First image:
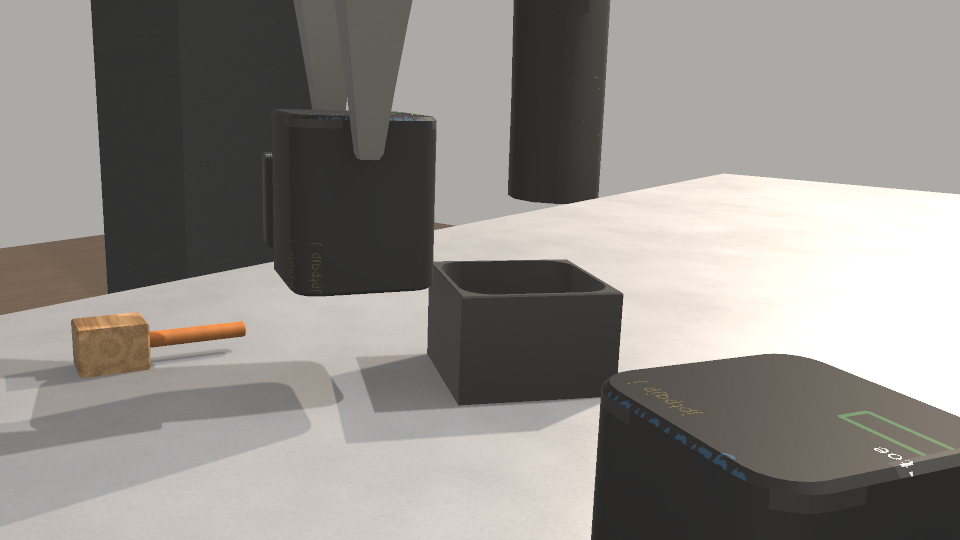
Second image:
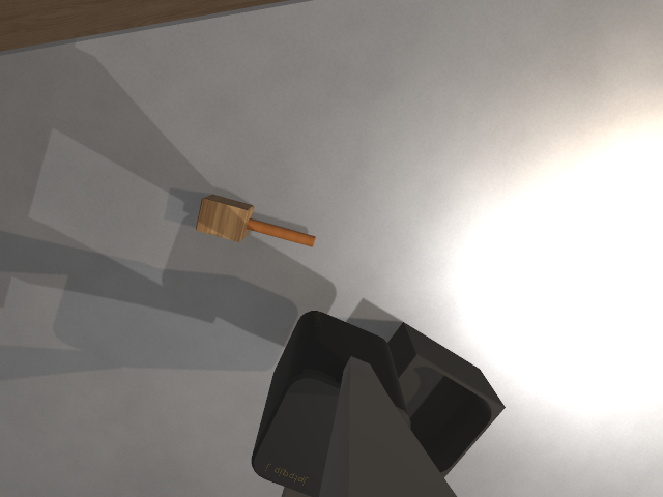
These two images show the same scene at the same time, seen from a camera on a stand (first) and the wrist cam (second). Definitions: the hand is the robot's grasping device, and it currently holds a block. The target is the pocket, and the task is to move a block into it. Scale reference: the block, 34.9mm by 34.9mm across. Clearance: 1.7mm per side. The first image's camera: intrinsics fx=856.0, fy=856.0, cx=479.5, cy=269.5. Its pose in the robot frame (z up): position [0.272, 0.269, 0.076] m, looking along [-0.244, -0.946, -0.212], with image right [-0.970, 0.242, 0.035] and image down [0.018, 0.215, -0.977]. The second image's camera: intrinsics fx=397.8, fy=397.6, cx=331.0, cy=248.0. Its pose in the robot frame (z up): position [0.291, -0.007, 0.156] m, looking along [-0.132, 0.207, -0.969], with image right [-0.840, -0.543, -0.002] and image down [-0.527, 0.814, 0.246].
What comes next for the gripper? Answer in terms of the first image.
Turn the block 8° clockwise, as seen from its tail end. Shift the block 43.5 mm right and 8.4 mm away from the camera. Then guide it straight in.

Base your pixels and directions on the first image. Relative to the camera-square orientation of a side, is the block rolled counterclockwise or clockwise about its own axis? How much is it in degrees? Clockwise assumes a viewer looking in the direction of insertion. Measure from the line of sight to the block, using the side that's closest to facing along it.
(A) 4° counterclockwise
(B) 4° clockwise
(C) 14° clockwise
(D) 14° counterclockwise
D

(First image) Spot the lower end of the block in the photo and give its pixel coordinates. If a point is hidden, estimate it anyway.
(351, 278)

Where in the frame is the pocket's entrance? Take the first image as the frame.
(520, 275)

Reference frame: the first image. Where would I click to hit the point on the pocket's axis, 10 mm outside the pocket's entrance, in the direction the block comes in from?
(522, 238)

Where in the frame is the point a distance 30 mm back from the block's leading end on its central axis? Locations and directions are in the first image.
(351, 158)

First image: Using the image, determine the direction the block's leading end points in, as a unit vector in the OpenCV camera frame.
[-0.04, 0.98, 0.21]

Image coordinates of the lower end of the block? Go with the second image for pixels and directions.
(330, 363)

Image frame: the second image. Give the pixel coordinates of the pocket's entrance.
(428, 422)

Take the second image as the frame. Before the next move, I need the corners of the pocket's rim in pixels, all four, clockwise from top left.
(417, 358), (500, 409), (439, 480), (358, 434)

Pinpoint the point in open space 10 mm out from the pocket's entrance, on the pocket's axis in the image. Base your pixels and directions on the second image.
(435, 441)

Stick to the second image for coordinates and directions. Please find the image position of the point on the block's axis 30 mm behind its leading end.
(330, 418)

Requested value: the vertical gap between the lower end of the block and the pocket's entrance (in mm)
0.2 mm

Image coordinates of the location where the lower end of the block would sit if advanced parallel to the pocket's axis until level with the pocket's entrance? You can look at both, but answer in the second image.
(330, 363)

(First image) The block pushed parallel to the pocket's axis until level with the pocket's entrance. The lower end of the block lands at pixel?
(351, 278)

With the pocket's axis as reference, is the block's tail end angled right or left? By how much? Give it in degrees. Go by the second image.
0°
